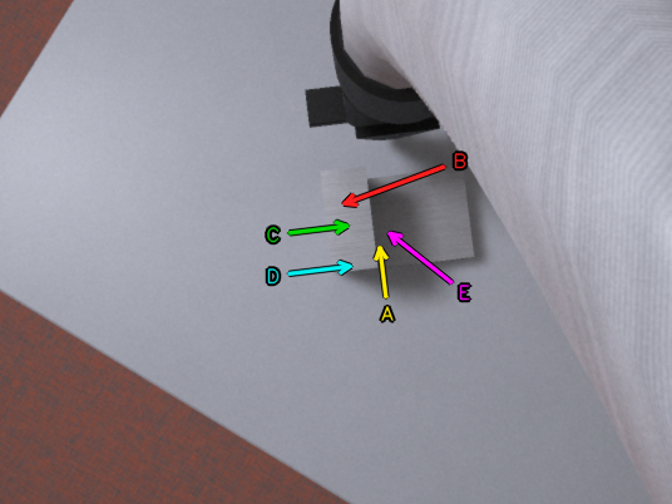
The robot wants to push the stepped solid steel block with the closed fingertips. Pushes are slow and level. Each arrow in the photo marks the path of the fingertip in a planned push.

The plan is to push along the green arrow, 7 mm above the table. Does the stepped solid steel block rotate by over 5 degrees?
No
